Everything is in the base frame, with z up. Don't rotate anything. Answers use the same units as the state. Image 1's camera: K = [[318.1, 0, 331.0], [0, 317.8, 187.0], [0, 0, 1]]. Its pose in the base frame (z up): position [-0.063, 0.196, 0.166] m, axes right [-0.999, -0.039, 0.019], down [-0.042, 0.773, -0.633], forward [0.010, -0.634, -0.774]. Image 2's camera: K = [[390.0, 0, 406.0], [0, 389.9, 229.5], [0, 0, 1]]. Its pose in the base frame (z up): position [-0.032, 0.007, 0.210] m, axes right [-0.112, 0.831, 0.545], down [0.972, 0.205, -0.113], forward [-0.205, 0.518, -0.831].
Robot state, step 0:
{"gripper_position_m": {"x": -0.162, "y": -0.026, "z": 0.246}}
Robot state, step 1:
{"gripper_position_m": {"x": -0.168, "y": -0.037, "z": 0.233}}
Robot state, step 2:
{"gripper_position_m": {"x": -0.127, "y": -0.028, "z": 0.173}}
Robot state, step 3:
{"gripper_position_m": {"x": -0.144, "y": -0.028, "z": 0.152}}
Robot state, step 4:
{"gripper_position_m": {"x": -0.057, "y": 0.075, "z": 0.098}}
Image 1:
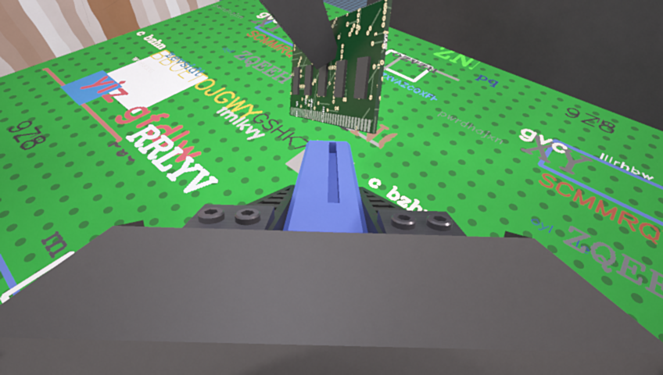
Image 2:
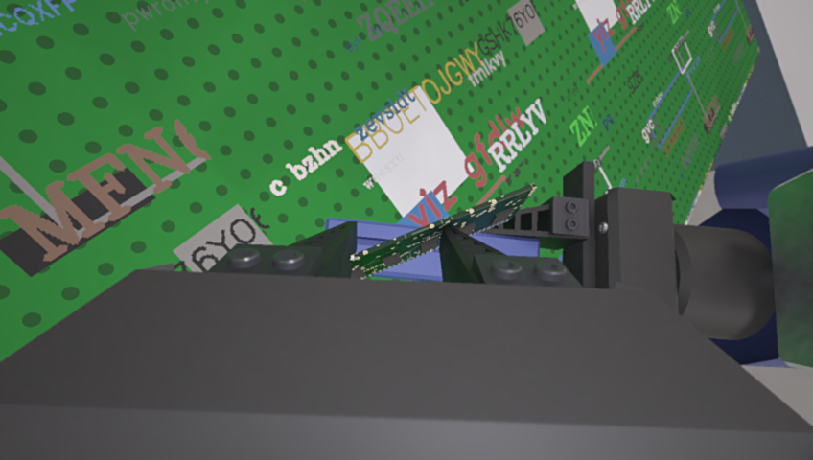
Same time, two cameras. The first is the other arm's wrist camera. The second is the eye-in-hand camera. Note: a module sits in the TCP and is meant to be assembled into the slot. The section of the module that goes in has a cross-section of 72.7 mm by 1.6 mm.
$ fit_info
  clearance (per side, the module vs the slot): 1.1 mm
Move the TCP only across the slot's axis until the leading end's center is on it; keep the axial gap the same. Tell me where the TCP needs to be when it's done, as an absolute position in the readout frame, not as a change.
{"x": -0.062, "y": 0.073, "z": 0.097}
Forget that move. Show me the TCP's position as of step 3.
{"x": -0.144, "y": -0.028, "z": 0.152}
